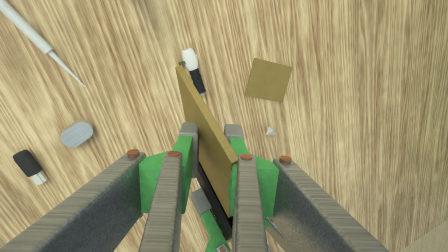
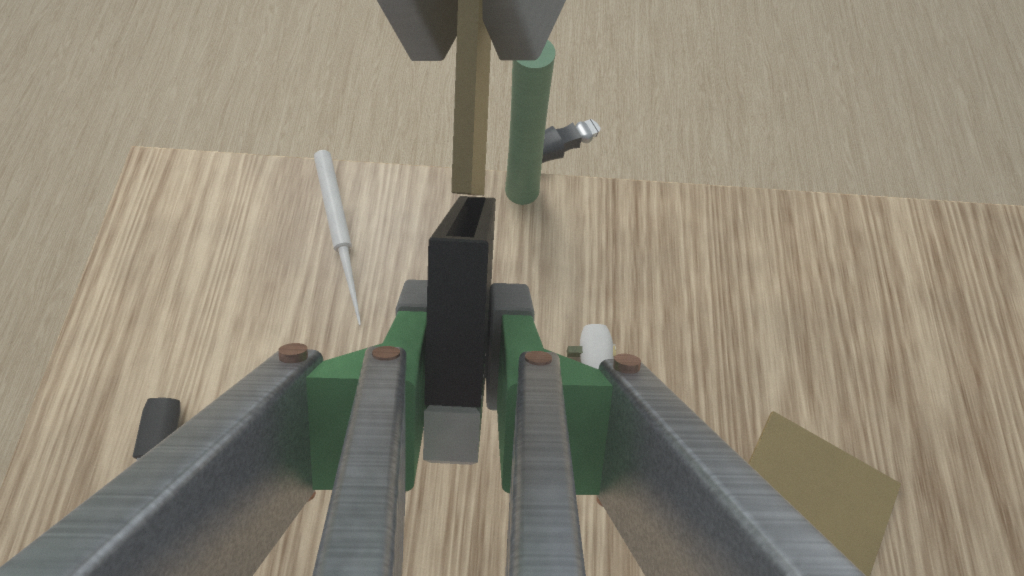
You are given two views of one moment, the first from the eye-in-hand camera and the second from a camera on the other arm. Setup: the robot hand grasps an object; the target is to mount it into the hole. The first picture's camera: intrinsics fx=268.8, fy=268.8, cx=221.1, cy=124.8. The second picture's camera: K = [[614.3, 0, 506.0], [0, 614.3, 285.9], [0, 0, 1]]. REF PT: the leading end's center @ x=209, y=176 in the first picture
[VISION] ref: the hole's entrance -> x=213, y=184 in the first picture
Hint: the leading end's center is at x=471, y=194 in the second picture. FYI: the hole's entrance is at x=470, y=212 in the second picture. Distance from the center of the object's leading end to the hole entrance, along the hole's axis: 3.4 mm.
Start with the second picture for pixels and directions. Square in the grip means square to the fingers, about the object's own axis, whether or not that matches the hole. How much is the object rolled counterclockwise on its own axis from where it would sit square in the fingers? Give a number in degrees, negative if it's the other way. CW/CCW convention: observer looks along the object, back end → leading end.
28

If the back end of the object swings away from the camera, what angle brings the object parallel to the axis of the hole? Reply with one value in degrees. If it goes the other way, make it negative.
-6

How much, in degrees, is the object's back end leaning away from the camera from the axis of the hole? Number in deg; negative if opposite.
6

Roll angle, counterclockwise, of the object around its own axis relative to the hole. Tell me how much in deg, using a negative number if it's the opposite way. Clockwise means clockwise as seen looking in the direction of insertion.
0

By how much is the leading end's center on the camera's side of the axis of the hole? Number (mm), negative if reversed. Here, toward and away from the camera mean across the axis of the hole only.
-4.9

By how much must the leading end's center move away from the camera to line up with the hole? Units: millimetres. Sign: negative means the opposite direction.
-4.9
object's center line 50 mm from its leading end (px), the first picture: x=205, y=134
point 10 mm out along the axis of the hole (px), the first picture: x=213, y=179
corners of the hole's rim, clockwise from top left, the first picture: x=191, y=148, x=197, y=145, x=238, y=225, x=231, y=229
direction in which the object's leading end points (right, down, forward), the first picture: [0.00, 0.57, 0.82]
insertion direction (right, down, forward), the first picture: [-0.05, 0.49, 0.87]
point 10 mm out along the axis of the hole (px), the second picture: x=472, y=165
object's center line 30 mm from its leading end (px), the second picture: x=477, y=53
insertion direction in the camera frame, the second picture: [-0.06, 0.97, 0.25]
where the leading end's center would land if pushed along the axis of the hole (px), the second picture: x=470, y=209
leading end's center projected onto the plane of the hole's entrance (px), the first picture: x=209, y=177

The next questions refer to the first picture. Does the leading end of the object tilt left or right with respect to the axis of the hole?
right

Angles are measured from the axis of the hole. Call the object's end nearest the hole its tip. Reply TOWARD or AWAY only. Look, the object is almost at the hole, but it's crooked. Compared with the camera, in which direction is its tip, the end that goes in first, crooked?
TOWARD

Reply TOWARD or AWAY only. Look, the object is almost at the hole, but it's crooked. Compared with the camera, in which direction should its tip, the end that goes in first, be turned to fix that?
AWAY
